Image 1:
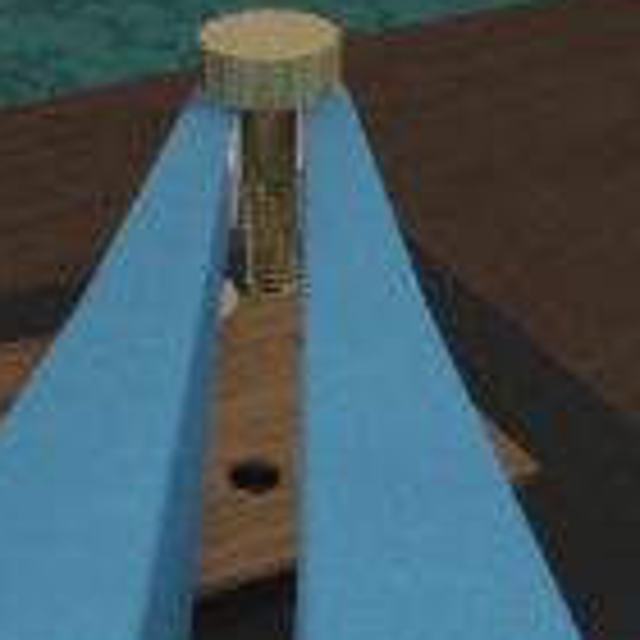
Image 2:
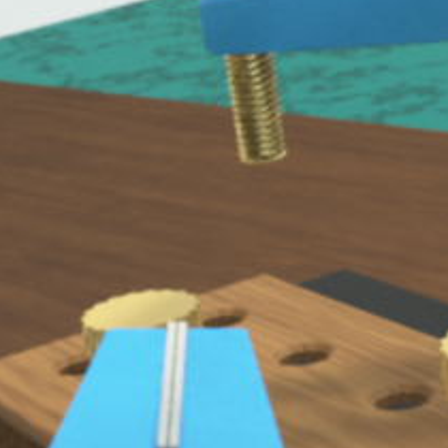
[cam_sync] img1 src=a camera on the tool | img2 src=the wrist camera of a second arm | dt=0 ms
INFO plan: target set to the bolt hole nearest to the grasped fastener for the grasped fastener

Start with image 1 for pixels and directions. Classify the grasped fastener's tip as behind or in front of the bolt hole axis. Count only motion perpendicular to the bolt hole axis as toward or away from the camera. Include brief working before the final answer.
Image 1: tip at (273, 282), bolt hole at (253, 470)
Image 2: tip at (263, 156), bolt hole at (303, 354)
Let g be the gap along the axis, d the offset away from image 1's camera, and s the offset to the right in image 1
s ≈ 0.0 mm
In image 1 it looks 27.8 mm out along the axis: 0.75 g + 0.67 d = 27.8
In image 2 it looks -1.9 mm across the axis (right is positive): -1.0 d + 0.03 s = -1.9
Solving: g = 35.4 mm, d = 1.9 mm
Answer: behind
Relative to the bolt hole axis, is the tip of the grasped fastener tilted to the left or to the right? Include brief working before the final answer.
Tip at (273, 282)
30 mm back along its center line: (270, 96)
If it were straight, that would be at (292, 97)
The difference has a component of 22.3 px to the left
At about 7.33 px/mm, that's 22.3 / 7.33 = 3.0 mm
Its rear end leans asin(3.0 / 30) = 6° that way, so its tip points to the right
Answer: right
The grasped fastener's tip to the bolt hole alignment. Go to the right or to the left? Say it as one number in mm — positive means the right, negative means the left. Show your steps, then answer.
Tip at (273, 282), bolt hole at (253, 470)
Gap along the axis ≈ 35.5 mm
Pushed straight in, it lands at (254, 462)
Its miss has a component of 0.2 px to the right
Scale that way ≈ 6.15 px/mm
Offset = 0.2 / 6.15 = 0.0 mm
Answer: 0.0
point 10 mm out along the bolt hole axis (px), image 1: (258, 423)
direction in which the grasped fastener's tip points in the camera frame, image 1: [0.00, 0.93, 0.38]
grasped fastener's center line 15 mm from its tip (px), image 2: (251, 69)
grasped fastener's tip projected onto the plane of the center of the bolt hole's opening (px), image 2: (291, 355)
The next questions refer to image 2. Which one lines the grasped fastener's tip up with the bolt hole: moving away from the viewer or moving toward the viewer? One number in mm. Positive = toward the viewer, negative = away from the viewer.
0.1
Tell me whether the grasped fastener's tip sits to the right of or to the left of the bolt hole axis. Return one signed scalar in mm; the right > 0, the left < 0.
-1.9
